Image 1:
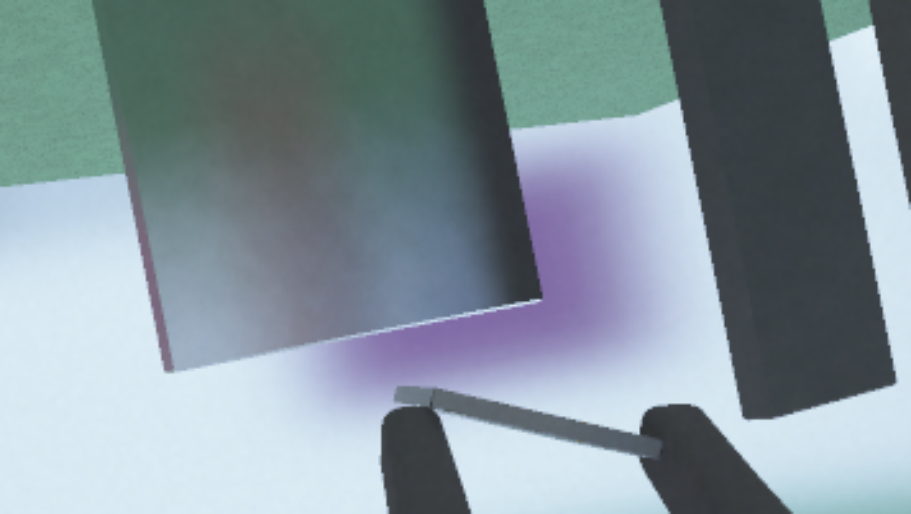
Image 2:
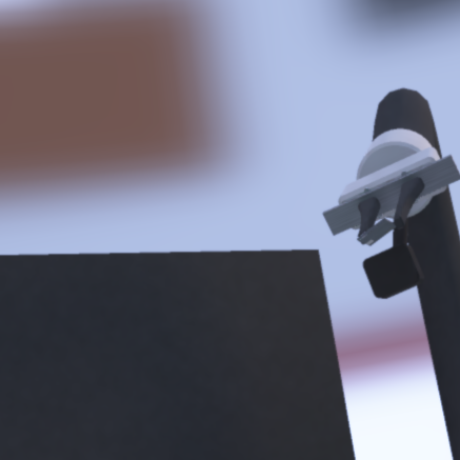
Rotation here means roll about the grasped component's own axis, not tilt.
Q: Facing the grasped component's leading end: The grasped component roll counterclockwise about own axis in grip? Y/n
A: yes
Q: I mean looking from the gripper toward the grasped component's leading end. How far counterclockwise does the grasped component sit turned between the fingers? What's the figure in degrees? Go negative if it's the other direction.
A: -13.5
